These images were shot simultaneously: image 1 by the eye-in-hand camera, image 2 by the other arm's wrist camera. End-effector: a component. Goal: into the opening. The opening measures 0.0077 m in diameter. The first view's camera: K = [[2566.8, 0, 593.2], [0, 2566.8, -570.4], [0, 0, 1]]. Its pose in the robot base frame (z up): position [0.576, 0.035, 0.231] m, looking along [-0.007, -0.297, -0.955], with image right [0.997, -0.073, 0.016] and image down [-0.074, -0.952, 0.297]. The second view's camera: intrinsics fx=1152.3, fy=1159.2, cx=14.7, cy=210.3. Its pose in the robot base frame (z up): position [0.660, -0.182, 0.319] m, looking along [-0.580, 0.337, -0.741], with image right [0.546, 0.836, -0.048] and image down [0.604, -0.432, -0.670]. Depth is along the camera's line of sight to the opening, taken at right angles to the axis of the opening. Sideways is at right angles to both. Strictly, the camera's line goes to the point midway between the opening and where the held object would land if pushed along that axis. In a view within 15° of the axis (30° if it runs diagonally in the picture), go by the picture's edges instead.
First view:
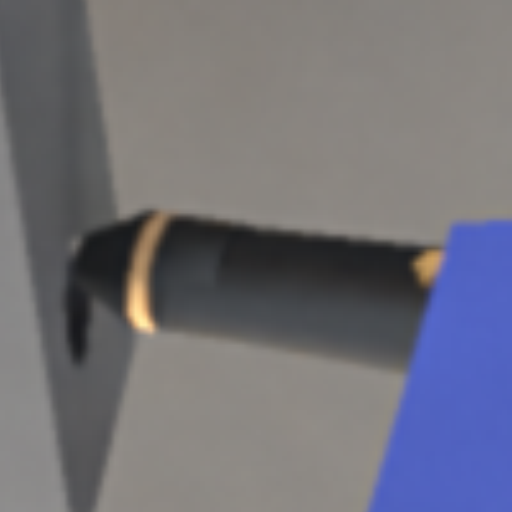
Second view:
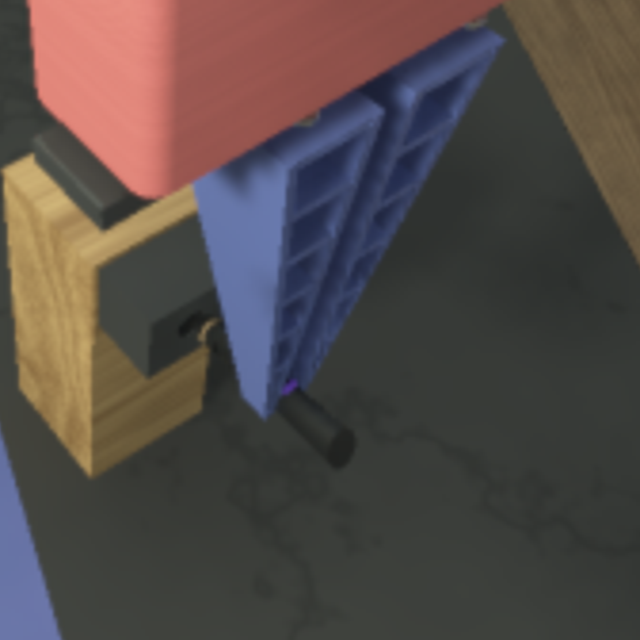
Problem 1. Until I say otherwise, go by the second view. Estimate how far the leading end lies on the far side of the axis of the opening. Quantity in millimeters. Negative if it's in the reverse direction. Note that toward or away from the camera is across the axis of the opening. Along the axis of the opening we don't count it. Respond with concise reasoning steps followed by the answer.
The second view: leading end at [201, 321], opening at [191, 324]
The first view: leading end at [83, 258], opening at [79, 302]
Let g be the gap along the axis, d the offset away from the second view's camera, and s the offset to the right in the second view
s ≈ 2.2 mm
In the second view it looks 1.3 mm out along the axis: 0.9 g + 0.43 d = 1.3
In the first view it looks -2.6 mm across the axis (down is positive): -0.89 d - 0.45 s = -2.6
Solving: g = 0.6 mm, d = 1.8 mm
=> 1.8
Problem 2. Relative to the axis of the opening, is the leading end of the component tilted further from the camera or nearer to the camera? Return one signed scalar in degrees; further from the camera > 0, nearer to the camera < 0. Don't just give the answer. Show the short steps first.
If it were straight, the component would be seen about 65° from end-on
It's seen about 50° from end-on
Its rear end leans 65 - 50 = 15° nearer to the camera, so its leading end points further from the camera
=> 15
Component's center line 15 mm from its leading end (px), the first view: [307, 292]
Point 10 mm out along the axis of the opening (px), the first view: [235, 290]
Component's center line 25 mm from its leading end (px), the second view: [265, 379]
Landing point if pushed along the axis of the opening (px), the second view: [199, 320]
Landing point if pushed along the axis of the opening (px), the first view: [75, 259]
